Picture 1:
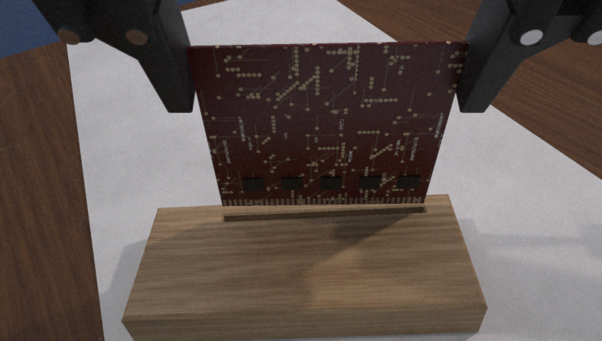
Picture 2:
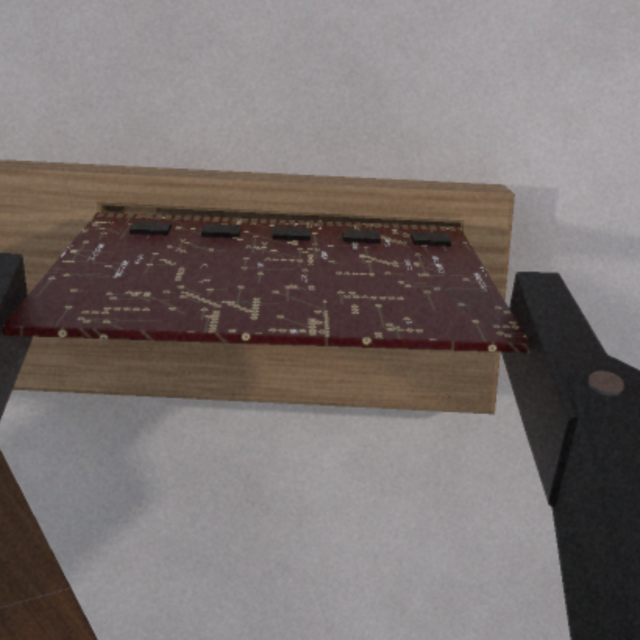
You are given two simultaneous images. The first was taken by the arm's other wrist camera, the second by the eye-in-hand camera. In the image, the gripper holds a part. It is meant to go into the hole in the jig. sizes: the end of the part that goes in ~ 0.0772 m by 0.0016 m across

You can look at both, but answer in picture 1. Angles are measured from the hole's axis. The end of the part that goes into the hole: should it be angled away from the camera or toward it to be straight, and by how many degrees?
Toward the camera, 5°
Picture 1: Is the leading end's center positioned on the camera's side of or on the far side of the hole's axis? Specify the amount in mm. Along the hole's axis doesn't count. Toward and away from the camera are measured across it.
Far side, 0.6 mm
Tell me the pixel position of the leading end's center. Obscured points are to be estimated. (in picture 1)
(322,203)
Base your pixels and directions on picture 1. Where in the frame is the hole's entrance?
(322,213)
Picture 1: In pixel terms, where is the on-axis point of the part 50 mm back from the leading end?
(325,98)
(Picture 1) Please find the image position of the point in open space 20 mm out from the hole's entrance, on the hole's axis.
(320,175)
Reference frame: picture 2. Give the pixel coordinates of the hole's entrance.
(279,221)
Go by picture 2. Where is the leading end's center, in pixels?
(279,222)
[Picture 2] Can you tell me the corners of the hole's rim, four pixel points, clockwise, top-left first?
(100,205), (460,223), (458,238), (100,220)
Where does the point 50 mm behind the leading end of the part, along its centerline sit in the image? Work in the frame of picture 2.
(273,299)
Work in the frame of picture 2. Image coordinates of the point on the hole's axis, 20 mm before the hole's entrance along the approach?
(272,238)
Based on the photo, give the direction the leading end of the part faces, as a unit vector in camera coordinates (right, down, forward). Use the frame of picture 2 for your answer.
[-0.03, -0.31, 0.95]
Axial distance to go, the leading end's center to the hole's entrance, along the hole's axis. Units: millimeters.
4.9 mm
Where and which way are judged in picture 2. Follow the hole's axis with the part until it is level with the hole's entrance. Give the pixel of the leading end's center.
(281,219)
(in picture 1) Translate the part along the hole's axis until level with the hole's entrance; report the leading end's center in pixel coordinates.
(323,212)
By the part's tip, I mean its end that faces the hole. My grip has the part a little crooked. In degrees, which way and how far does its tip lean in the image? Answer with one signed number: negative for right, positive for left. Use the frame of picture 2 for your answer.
3°
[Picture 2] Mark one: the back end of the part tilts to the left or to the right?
right
